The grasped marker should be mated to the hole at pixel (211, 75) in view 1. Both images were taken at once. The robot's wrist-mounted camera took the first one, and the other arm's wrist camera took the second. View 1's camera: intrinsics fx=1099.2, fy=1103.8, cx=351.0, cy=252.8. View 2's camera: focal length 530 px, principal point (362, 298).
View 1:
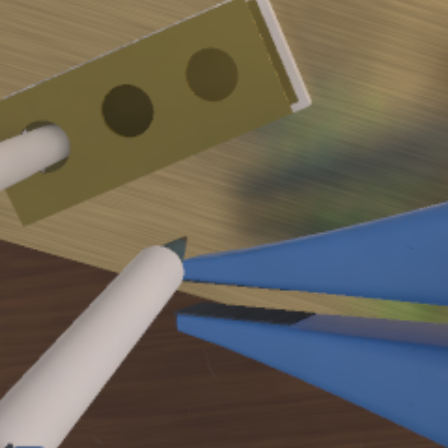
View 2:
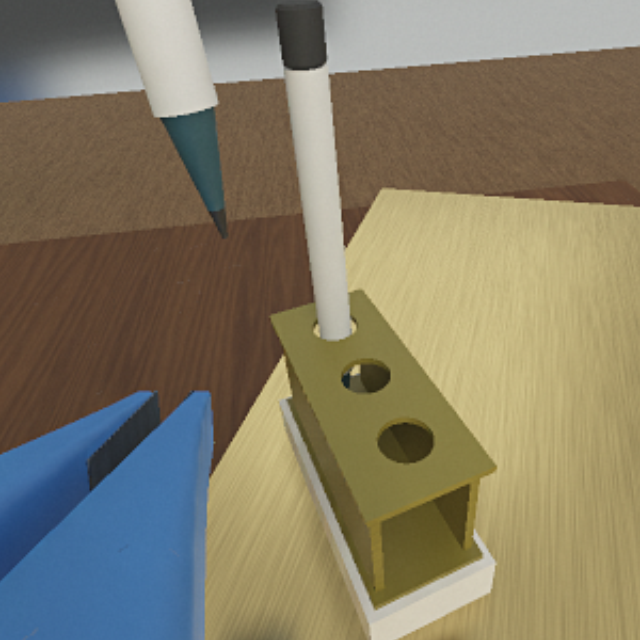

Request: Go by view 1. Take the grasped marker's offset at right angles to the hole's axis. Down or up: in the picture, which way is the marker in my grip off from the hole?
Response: down
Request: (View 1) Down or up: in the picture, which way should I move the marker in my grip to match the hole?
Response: up
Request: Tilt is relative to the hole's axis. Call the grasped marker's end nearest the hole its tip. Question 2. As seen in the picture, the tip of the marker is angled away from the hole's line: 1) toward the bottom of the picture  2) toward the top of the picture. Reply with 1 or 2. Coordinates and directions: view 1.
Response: 2
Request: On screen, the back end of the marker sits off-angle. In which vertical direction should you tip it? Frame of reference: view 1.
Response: Up
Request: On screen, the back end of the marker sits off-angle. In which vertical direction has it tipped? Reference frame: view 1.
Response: Down
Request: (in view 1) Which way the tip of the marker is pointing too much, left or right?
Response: It points too much to the right.
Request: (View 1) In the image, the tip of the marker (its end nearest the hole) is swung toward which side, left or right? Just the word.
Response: right
